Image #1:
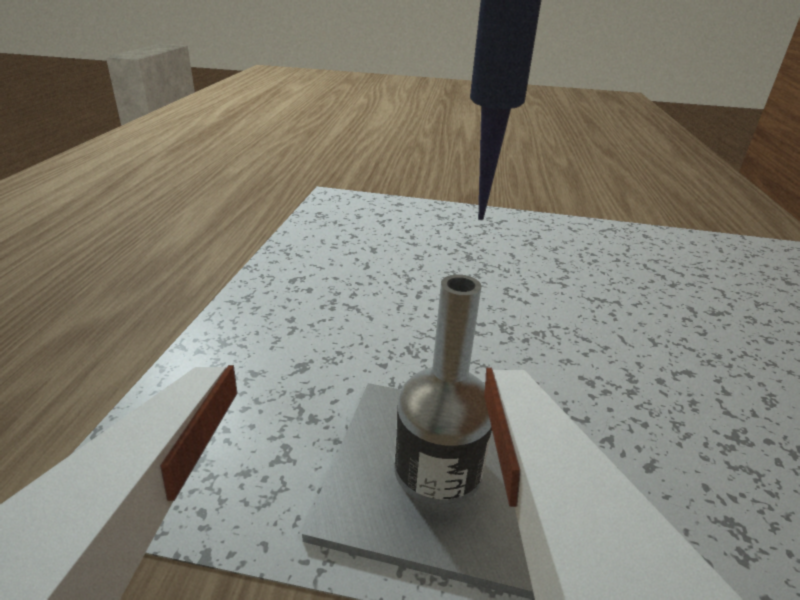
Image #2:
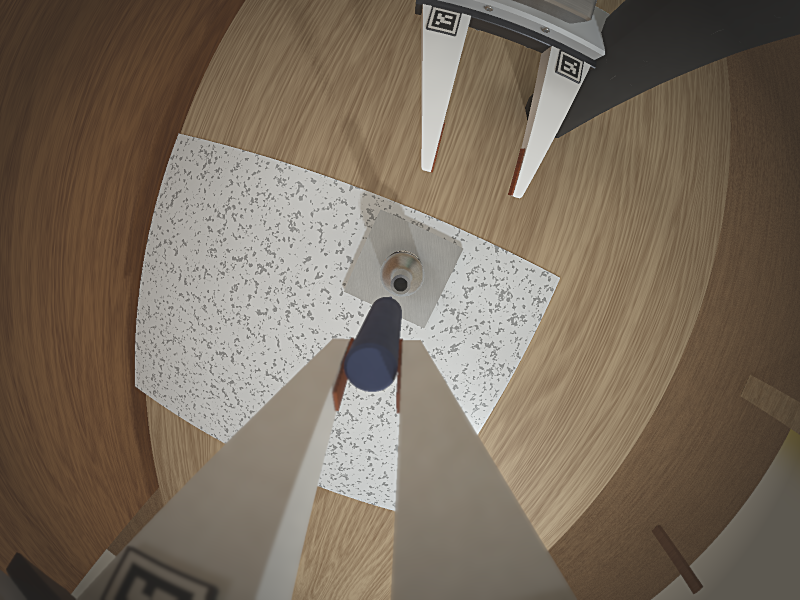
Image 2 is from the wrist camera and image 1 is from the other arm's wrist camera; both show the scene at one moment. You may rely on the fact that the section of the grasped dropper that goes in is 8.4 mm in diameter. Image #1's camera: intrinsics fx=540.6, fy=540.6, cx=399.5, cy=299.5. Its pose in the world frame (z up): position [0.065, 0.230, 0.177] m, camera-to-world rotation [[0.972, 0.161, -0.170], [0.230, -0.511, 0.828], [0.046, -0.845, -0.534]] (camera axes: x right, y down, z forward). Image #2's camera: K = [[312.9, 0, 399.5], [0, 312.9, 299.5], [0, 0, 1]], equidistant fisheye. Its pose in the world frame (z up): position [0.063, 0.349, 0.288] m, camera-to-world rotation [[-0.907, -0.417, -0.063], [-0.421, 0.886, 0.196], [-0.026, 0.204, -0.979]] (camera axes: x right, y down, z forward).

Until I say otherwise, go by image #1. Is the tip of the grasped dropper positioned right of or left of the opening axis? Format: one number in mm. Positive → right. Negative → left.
3.4
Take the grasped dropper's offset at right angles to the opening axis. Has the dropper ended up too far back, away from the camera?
Yes
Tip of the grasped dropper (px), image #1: (480,219)
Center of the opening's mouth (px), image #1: (461,284)
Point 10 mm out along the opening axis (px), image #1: (464,256)
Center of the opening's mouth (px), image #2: (400,284)
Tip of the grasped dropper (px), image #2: (390,297)
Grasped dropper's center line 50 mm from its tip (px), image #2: (383,320)
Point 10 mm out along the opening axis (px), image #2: (400,287)
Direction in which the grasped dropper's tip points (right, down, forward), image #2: [0.03, -0.20, 0.98]
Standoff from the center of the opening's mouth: 20.2 mm
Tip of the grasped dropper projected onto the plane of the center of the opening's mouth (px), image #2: (392,291)
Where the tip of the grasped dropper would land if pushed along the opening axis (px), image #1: (473,276)
